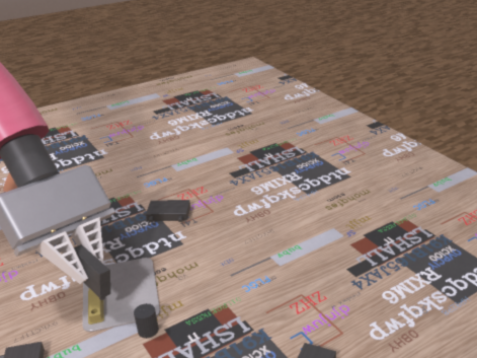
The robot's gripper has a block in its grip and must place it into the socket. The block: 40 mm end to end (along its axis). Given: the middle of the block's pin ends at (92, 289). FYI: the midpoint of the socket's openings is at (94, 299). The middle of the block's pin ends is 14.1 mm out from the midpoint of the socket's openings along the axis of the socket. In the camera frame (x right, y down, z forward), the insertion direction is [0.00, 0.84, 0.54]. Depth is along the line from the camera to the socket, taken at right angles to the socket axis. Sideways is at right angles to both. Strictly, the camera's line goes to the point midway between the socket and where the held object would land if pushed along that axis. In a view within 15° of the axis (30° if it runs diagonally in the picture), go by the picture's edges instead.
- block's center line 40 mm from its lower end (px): (90, 259)
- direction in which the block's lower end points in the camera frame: [-0.14, 0.84, 0.52]
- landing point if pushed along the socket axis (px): (94, 299)
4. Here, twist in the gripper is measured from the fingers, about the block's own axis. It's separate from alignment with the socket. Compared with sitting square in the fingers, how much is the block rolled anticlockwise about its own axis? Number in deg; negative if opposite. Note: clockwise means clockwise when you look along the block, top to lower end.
0
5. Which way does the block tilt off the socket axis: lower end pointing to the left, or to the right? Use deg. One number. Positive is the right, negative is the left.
-8
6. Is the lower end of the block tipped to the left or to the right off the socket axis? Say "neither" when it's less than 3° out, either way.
left
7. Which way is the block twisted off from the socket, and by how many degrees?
Counterclockwise, 31°
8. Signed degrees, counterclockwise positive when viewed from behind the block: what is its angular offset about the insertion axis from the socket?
+31
